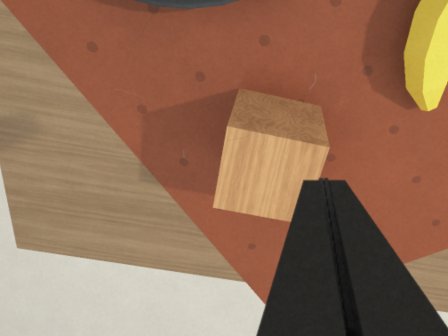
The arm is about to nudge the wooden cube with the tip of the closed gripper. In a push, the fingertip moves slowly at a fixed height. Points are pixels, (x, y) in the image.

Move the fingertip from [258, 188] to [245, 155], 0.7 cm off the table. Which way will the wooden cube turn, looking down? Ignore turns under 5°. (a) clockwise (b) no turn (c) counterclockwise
a
